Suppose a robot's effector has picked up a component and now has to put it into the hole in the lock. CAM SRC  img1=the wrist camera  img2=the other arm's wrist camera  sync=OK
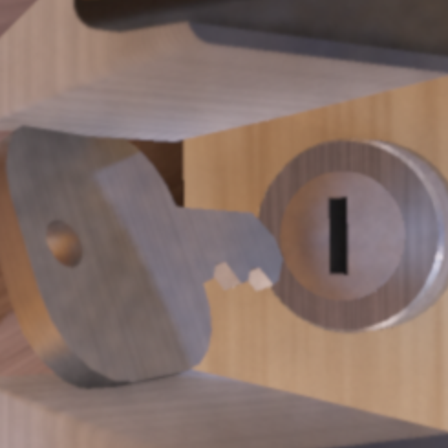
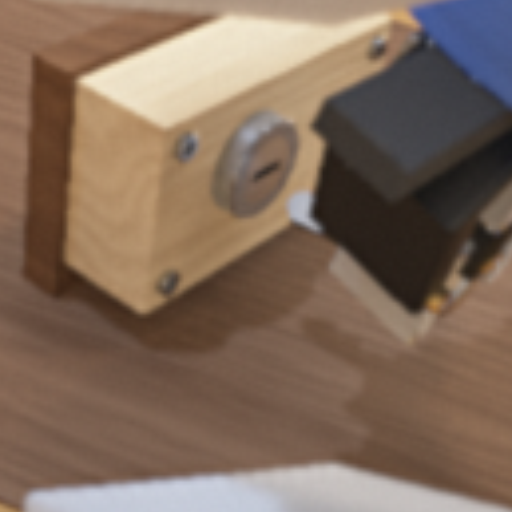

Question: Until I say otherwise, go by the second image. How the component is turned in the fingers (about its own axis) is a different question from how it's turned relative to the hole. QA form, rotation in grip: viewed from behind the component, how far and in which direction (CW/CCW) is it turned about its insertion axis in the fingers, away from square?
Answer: 22° CCW
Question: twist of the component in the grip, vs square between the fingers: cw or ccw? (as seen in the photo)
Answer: ccw
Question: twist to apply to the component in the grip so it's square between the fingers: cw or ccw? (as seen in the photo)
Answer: cw
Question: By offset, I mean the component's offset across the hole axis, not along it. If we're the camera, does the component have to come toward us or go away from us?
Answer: toward us
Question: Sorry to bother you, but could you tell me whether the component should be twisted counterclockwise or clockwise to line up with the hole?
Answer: Clockwise
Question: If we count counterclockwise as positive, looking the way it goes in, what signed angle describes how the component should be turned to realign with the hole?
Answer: -22°
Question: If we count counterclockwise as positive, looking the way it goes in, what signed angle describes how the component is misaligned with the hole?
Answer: 22°
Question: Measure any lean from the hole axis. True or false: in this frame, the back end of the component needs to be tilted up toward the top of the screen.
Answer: False
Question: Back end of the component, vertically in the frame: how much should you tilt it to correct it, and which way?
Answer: 5°, down
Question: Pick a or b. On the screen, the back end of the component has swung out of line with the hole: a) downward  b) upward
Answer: b
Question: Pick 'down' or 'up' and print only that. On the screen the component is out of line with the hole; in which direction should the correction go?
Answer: up
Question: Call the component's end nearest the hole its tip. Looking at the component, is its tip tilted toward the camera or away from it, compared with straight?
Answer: away
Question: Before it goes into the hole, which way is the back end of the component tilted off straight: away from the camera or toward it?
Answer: The back end is tilted 5° toward the camera.
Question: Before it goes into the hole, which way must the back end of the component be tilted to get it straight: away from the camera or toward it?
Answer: The back end must be tilted 5° away from the camera.
